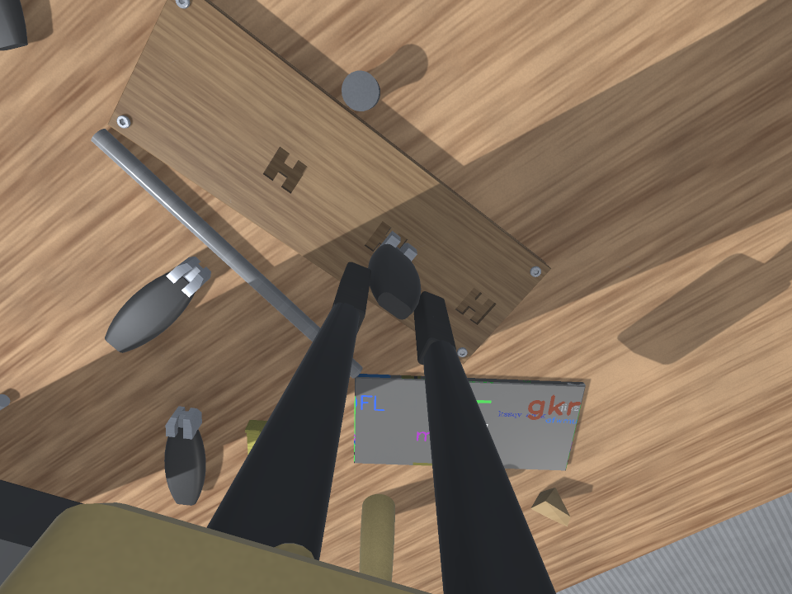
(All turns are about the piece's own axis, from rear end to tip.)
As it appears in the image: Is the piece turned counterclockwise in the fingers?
No
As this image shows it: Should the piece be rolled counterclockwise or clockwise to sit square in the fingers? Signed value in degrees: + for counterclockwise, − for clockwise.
+15
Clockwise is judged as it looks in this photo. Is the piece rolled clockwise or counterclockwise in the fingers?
Clockwise
